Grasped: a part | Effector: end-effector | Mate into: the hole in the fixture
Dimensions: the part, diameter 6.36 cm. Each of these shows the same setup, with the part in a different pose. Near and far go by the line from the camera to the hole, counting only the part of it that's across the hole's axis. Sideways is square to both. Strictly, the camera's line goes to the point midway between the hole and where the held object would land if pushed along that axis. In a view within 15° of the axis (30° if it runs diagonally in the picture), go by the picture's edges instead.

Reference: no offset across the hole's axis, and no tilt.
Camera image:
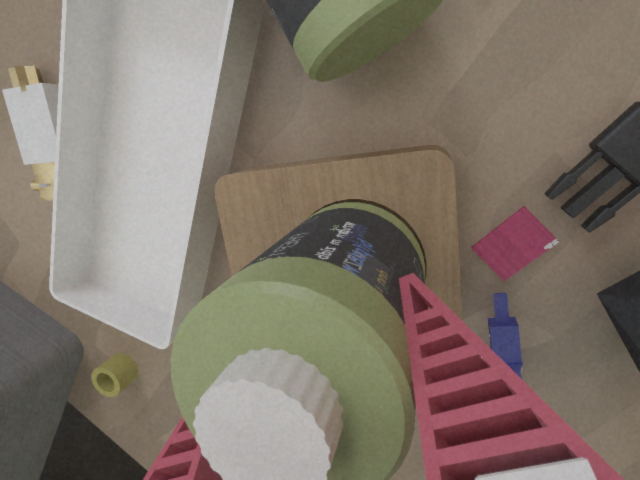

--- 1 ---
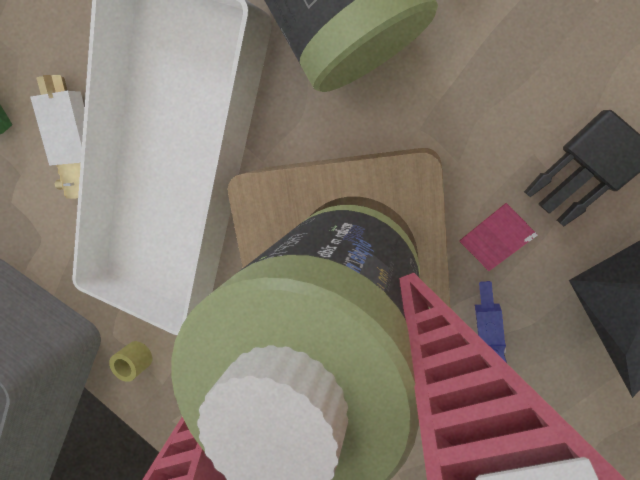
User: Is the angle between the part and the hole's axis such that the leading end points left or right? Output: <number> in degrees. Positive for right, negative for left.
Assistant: -1

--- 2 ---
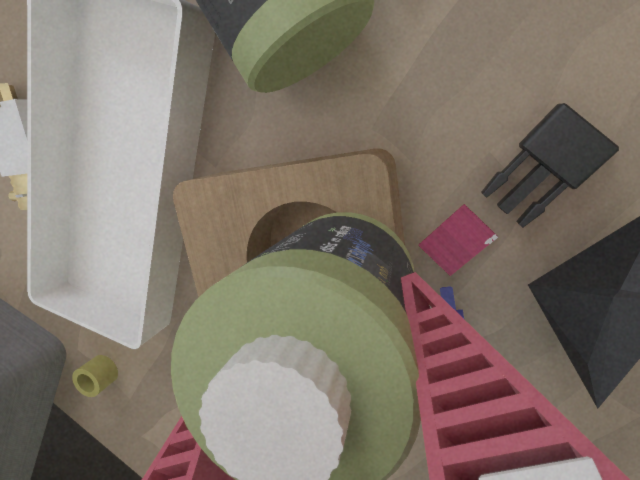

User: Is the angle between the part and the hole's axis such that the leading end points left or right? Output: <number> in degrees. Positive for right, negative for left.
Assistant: -3

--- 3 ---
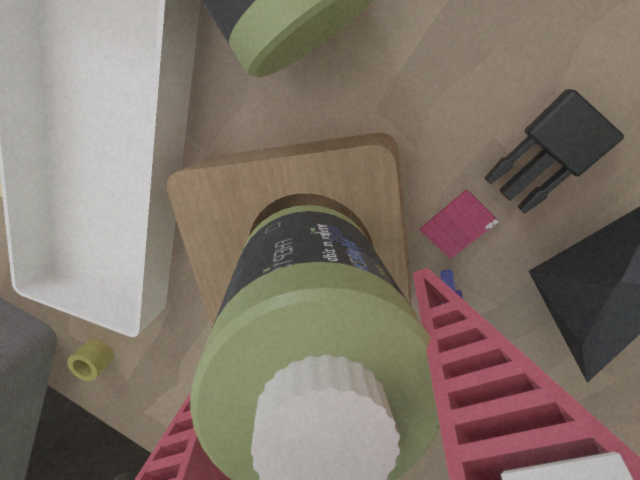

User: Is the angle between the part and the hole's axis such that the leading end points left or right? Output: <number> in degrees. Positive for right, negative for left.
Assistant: -11

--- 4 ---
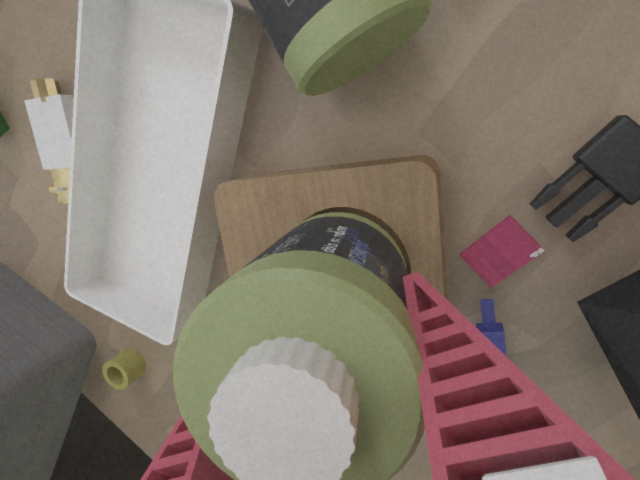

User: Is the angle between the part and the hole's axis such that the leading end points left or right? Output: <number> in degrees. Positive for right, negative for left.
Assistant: -9

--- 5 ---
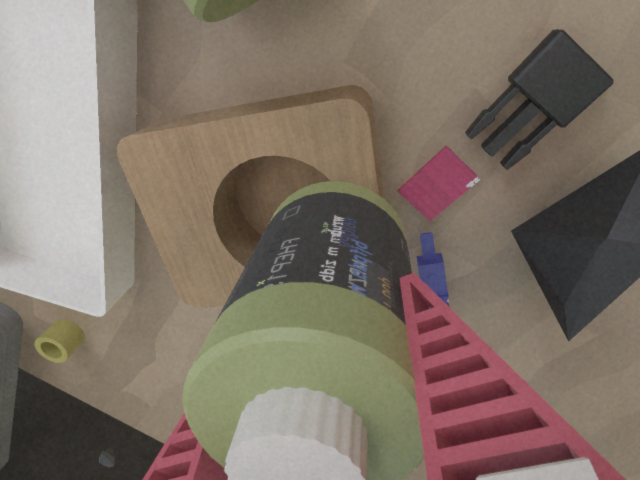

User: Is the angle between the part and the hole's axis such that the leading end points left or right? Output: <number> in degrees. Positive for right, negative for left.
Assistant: -1
